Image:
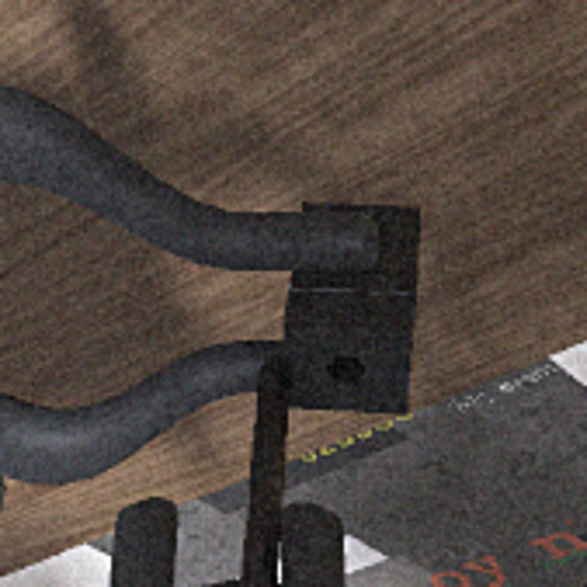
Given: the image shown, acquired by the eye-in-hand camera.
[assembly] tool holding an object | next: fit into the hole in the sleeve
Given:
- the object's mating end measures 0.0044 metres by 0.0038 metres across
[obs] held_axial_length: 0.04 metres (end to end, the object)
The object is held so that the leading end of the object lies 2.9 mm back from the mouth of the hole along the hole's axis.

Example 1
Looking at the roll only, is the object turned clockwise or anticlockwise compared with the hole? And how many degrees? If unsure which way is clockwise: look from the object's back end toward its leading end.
Can't tell exactly from this view: somewhere between 1° clockwise and 32° anticlockwise. I'd look again from closer, or from another side.

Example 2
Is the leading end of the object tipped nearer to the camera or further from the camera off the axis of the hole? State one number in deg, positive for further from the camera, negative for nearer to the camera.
6

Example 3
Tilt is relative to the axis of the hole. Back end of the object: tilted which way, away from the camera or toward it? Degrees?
Toward the camera, 6°

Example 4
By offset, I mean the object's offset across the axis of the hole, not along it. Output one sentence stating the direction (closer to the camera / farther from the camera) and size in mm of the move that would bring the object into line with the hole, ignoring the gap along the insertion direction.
Move it 2 mm farther from the camera.

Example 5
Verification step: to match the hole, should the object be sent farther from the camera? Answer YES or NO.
YES

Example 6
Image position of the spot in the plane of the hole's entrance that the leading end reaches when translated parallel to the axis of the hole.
(278, 351)

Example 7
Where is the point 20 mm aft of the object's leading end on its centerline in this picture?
(266, 477)

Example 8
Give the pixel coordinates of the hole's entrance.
(346, 370)

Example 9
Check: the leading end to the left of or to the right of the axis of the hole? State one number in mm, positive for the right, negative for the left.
-9

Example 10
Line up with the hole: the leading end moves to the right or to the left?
right

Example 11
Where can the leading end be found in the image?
(275, 367)

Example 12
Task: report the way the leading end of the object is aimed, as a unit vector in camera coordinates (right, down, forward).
[0.07, -0.69, 0.72]

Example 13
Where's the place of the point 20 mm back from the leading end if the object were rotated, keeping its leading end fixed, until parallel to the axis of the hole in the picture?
(255, 488)

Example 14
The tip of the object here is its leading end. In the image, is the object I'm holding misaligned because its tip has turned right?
No
